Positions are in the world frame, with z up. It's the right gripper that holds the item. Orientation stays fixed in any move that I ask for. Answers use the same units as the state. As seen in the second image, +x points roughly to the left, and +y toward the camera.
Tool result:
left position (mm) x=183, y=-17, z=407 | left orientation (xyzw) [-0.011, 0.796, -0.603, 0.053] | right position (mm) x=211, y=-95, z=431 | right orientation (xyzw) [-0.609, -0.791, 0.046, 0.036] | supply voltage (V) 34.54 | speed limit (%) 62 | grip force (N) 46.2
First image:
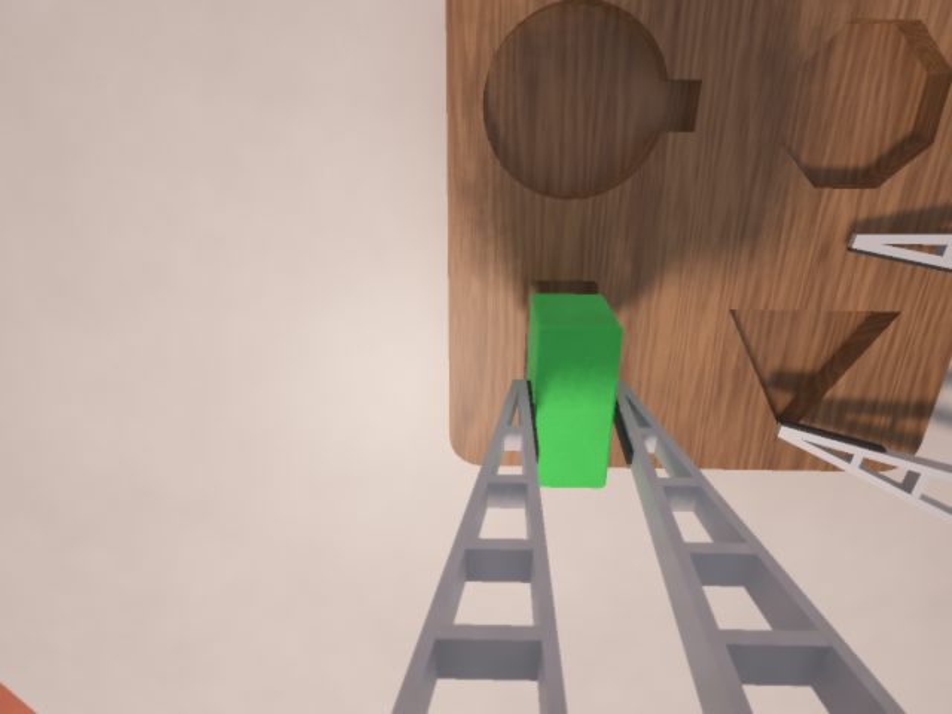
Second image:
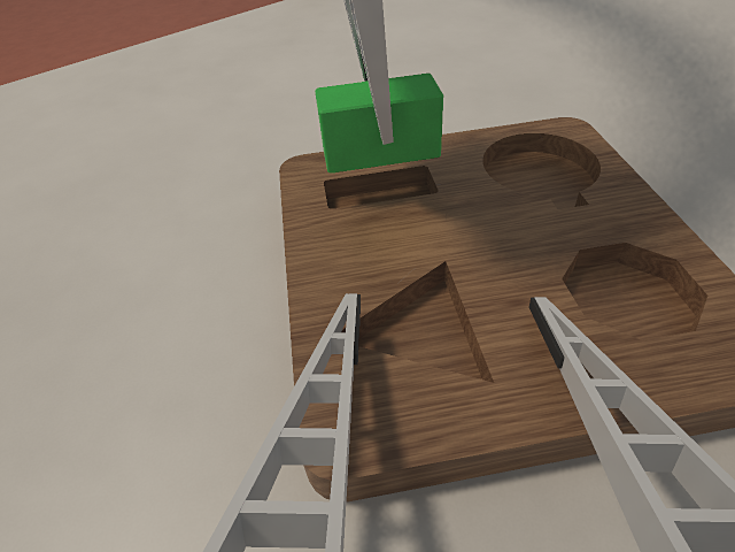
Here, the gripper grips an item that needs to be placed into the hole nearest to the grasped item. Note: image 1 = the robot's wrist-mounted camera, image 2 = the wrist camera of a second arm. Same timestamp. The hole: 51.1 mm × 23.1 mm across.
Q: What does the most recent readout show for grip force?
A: 46.2 N
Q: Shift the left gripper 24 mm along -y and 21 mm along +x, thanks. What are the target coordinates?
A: x=204, y=-41, z=407
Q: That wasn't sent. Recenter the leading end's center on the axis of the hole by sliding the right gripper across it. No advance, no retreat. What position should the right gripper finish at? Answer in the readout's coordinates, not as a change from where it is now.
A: x=212, y=-94, z=431
